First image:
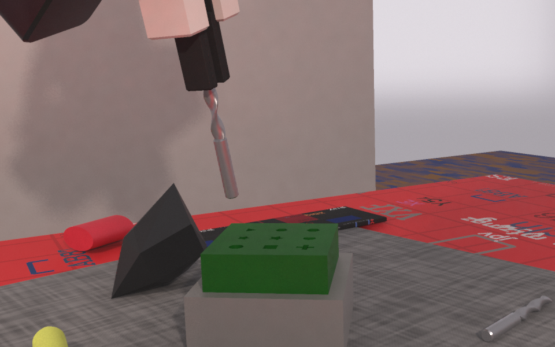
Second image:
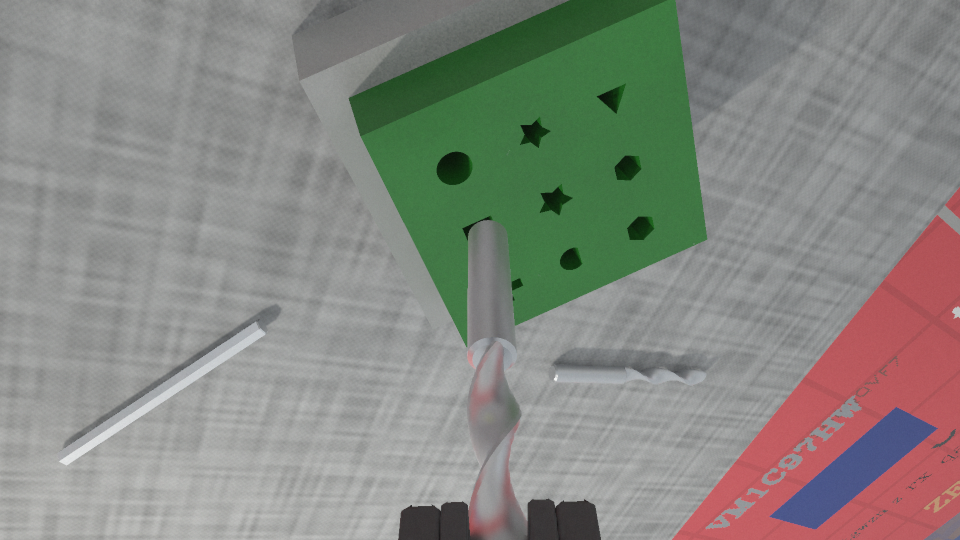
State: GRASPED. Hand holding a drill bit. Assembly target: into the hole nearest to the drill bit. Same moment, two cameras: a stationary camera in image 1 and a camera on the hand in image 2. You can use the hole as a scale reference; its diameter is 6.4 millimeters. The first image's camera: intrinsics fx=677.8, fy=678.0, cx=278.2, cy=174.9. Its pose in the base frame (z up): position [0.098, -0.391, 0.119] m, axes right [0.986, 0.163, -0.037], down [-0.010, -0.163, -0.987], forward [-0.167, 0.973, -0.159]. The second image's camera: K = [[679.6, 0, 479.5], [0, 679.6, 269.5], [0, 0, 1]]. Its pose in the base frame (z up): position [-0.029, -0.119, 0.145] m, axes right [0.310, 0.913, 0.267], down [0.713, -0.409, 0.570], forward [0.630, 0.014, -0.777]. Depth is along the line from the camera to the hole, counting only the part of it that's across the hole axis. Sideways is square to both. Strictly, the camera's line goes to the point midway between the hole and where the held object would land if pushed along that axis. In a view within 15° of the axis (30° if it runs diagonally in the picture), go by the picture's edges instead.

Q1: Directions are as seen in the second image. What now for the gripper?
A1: Swing the drill bit's tail end 13.4 deg right and 6.7 deg to the far side, pivoting on its leading end. Move the drill bit 0.5 mm to the far side. Then slide it straight in.
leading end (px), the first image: (232, 196)
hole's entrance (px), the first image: (236, 246)
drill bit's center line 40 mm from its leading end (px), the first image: (213, 107)
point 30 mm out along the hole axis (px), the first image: (232, 178)
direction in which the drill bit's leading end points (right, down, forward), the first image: [0.17, 0.91, 0.37]
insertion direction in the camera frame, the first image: [0.04, 0.99, 0.16]
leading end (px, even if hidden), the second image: (487, 234)
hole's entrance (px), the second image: (454, 168)
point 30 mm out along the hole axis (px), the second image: (506, 267)
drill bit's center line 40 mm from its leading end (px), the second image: (495, 452)
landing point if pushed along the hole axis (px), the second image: (452, 166)
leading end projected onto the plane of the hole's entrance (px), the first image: (234, 246)
